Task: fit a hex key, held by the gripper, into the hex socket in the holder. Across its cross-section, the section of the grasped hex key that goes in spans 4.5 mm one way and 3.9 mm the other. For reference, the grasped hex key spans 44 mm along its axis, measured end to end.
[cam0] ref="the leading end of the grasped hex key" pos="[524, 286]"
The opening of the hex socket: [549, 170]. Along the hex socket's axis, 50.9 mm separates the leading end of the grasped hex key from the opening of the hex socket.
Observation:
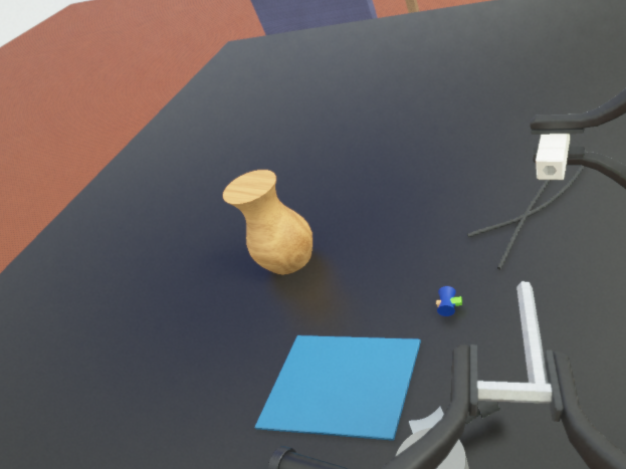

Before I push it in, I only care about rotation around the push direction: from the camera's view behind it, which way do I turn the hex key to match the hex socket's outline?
Counterclockwise

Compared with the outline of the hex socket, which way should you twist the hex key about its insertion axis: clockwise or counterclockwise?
Twist it counterclockwise.
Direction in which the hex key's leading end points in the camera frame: [0.02, -0.53, 0.85]

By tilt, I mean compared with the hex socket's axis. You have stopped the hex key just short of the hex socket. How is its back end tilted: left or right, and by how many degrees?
Right, 11°
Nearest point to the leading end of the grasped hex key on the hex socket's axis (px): [529, 281]
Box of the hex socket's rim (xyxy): [542, 165, 556, 175]

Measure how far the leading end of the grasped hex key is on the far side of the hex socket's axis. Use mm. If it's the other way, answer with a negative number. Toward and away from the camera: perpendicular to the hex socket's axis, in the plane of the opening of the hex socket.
+2.9

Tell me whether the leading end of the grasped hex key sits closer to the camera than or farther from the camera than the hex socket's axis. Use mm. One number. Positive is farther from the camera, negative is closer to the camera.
+2.9

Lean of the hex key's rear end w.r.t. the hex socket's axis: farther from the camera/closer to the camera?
Closer

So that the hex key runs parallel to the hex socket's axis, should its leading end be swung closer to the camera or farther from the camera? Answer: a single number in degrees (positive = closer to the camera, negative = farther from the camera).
+17
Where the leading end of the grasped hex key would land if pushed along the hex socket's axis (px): [545, 176]
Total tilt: 20°
